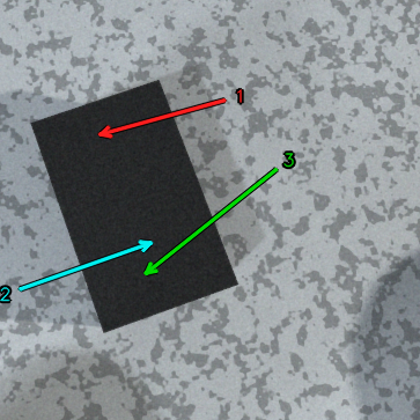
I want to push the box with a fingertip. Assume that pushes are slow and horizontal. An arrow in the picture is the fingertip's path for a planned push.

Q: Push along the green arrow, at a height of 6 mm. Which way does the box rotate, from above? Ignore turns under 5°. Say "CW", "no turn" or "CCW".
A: CW
